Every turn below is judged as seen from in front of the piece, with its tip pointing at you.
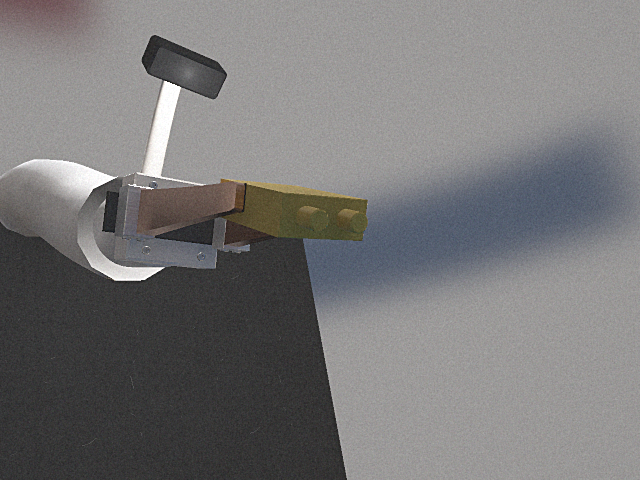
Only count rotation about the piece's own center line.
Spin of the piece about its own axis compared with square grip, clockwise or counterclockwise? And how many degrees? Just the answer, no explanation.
Counterclockwise, 5 degrees
